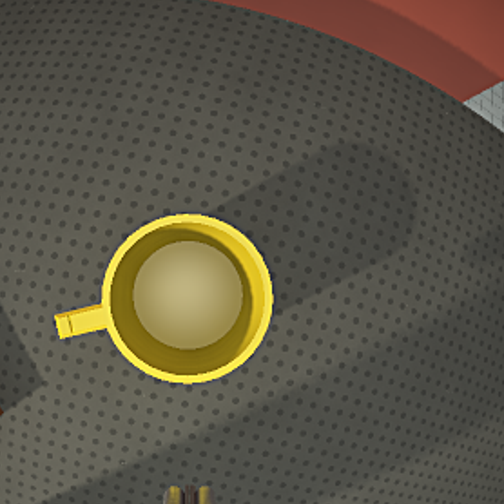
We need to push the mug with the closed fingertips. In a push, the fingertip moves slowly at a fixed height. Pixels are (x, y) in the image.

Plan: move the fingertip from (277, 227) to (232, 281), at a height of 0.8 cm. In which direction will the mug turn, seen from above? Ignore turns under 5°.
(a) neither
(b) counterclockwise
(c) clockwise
c
